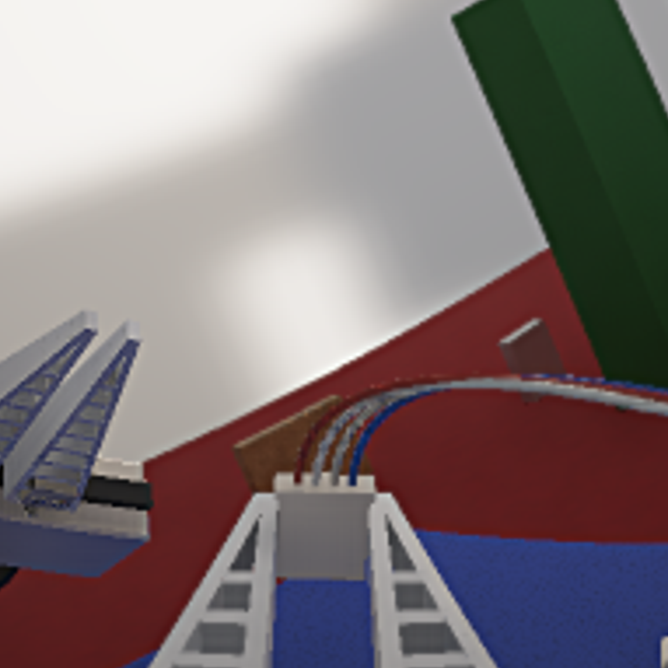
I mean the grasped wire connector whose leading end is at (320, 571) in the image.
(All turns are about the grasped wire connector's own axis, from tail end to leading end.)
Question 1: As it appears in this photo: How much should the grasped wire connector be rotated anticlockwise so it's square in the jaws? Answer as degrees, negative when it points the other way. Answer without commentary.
-0.1
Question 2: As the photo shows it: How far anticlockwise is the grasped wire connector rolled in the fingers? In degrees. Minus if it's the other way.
0.1
